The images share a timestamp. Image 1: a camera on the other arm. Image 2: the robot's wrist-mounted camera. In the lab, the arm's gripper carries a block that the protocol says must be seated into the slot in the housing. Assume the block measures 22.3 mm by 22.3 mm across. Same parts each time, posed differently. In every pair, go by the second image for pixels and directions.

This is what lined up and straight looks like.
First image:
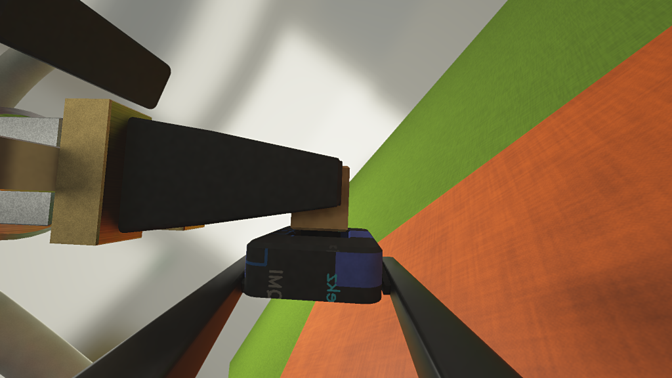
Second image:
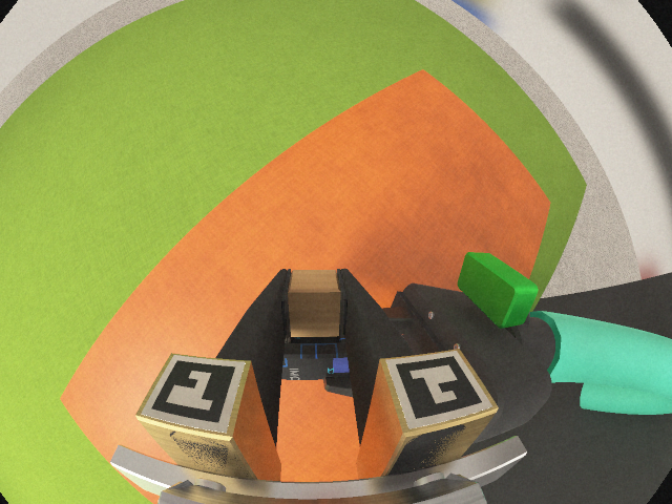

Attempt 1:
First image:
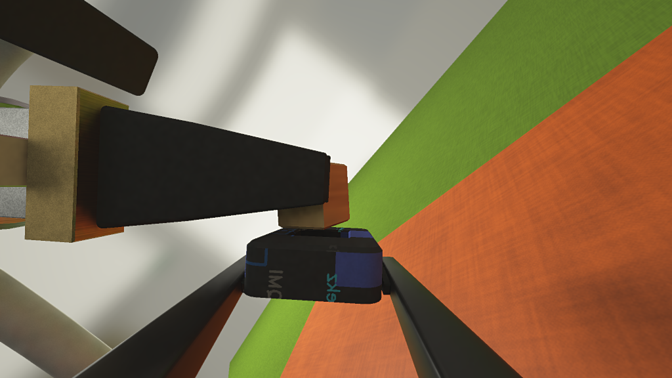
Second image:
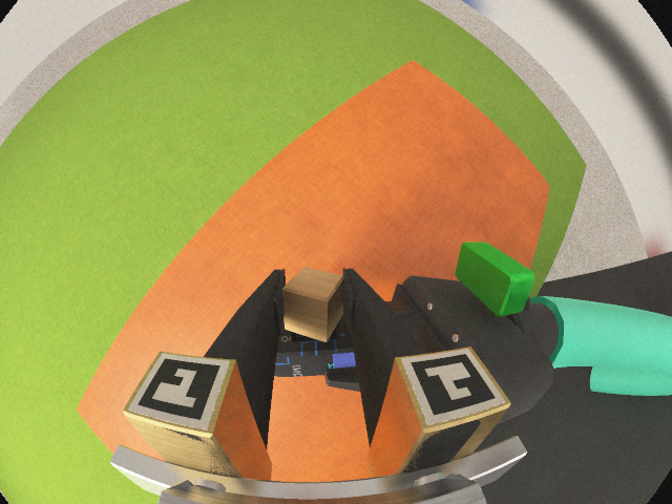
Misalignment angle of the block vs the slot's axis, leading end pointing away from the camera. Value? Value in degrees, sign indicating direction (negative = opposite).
5
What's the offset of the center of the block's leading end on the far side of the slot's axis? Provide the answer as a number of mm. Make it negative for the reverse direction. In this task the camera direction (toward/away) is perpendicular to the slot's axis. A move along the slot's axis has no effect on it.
-3

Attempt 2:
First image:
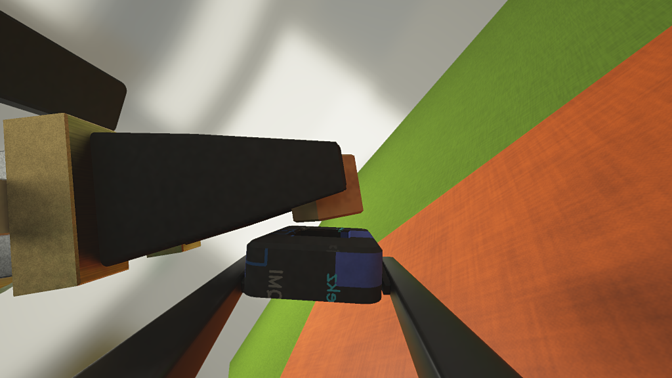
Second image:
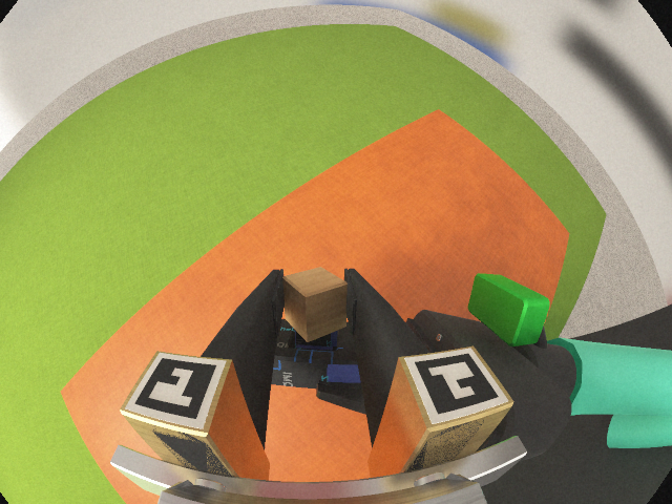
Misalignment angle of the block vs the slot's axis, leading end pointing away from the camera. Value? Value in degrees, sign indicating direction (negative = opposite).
11
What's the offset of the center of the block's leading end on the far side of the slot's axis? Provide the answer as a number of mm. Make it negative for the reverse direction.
2

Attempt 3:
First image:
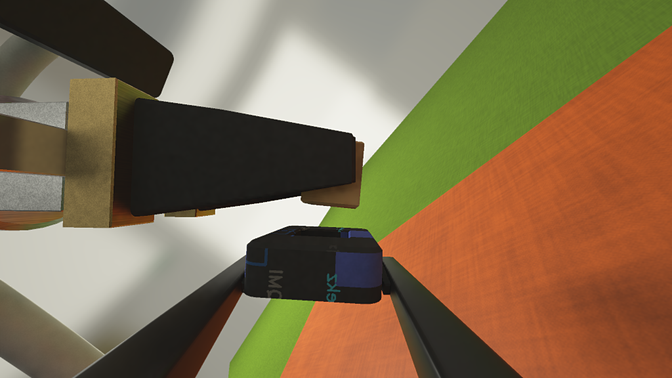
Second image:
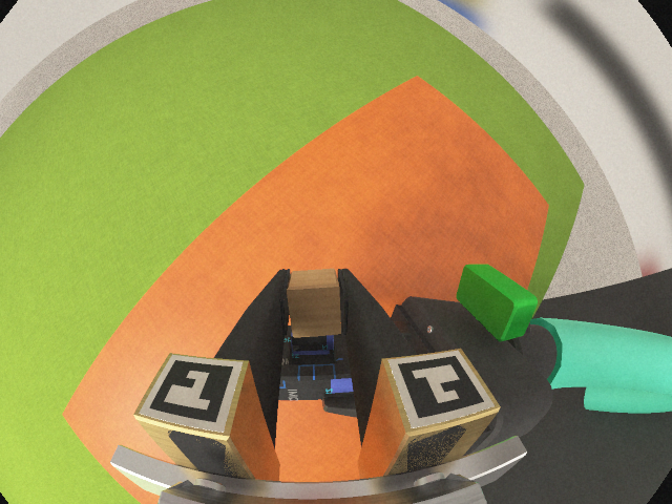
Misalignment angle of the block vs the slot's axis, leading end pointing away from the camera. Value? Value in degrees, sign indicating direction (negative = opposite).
-3
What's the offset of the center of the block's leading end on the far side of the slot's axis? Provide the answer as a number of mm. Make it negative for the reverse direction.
4

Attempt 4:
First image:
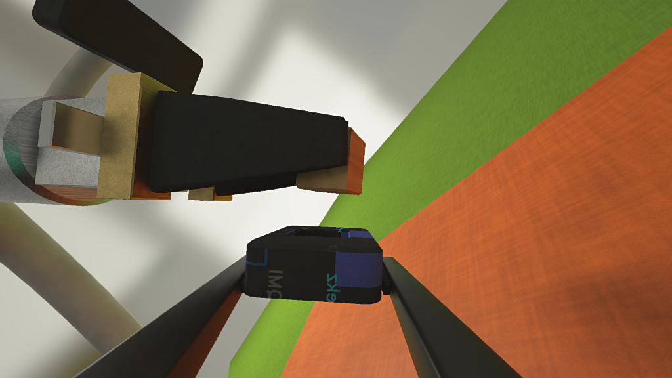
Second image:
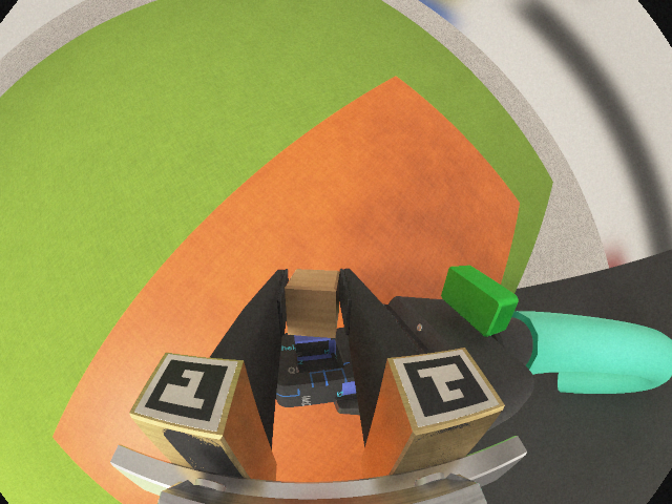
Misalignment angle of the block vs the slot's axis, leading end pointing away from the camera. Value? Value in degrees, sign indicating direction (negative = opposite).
-3
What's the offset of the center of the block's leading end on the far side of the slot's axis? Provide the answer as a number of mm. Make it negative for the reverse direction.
3

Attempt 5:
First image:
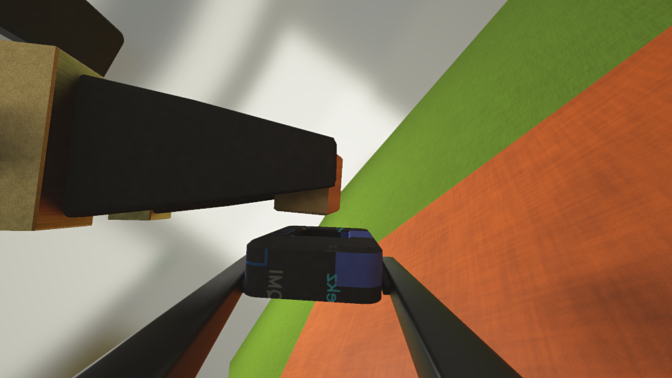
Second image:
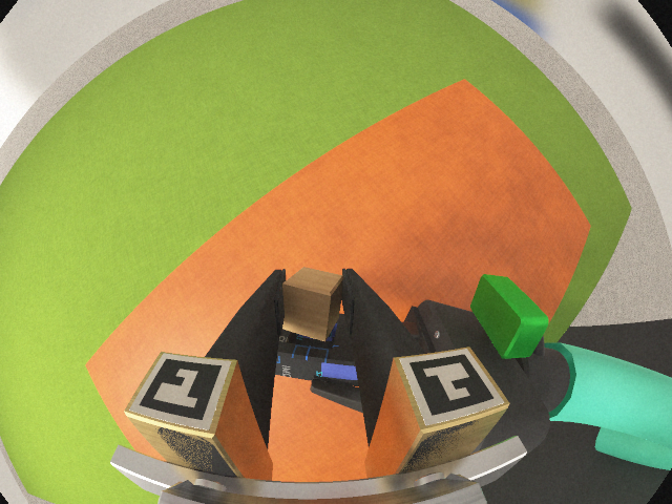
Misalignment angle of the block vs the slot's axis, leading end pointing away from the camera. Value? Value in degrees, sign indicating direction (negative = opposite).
-1
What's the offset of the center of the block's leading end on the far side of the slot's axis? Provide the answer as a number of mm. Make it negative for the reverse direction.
-6
